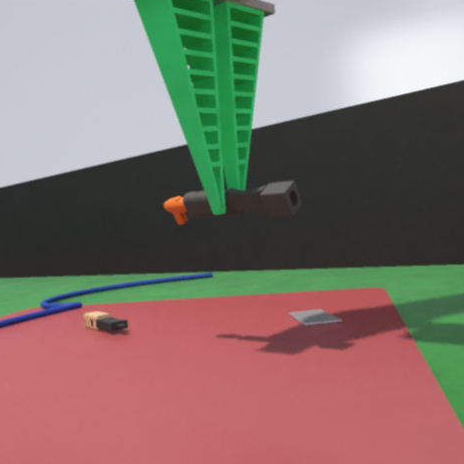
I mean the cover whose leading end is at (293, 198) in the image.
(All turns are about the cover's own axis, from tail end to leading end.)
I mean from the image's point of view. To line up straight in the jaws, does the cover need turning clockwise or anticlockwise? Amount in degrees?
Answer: 27 degrees clockwise
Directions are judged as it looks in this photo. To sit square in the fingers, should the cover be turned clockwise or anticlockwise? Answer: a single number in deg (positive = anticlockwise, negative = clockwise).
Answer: -27
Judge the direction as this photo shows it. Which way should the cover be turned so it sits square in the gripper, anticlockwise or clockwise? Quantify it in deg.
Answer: 27 degrees clockwise
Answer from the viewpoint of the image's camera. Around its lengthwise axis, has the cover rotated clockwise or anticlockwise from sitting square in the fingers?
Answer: anticlockwise
